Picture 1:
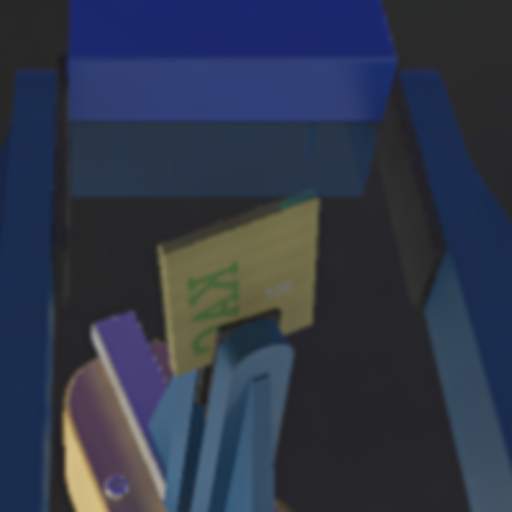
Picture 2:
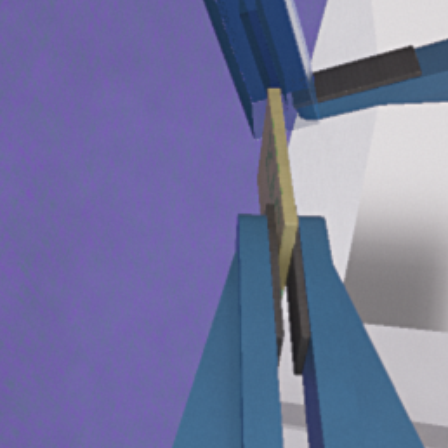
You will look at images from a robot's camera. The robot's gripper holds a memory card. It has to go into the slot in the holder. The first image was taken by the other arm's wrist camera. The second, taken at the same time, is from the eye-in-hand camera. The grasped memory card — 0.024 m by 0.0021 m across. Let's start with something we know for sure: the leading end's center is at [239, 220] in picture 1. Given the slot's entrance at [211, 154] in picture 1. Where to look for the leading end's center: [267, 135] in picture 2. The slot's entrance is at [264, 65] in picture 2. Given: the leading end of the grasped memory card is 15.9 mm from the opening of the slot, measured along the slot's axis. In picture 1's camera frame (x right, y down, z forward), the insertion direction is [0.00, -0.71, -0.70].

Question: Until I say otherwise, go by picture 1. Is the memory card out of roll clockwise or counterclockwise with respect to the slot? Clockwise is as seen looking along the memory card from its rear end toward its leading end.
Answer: clockwise
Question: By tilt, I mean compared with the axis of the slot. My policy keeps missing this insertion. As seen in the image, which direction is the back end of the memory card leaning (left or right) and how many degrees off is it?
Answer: Right, 6 degrees
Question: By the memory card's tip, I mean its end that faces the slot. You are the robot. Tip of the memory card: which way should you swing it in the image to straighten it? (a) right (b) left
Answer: a
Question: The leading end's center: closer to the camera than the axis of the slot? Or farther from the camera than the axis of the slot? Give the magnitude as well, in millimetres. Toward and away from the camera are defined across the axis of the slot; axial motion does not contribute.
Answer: 2.6 mm farther
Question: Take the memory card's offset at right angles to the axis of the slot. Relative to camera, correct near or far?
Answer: Near
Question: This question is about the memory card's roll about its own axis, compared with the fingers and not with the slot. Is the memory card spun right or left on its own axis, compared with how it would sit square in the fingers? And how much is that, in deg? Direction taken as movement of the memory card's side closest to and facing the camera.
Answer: 0°
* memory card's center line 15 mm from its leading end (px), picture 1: [240, 283]
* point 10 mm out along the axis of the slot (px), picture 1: [206, 203]
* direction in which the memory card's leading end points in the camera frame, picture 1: [-0.10, -0.71, -0.70]
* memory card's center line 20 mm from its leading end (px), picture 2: [276, 214]
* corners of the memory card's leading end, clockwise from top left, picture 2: [268, 88], [279, 88], [266, 178], [256, 178]
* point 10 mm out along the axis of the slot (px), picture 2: [267, 94]
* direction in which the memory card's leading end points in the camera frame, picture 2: [-0.01, -0.80, 0.61]
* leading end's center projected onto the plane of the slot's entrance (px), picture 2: [263, 87]
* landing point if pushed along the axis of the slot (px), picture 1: [250, 144]
